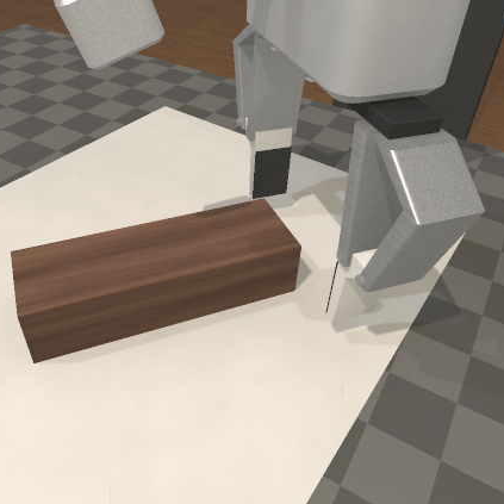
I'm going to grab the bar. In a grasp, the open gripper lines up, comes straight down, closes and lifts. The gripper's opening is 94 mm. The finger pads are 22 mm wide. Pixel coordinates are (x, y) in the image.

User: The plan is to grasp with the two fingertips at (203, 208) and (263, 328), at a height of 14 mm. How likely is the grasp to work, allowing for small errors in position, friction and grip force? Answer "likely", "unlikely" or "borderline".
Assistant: likely
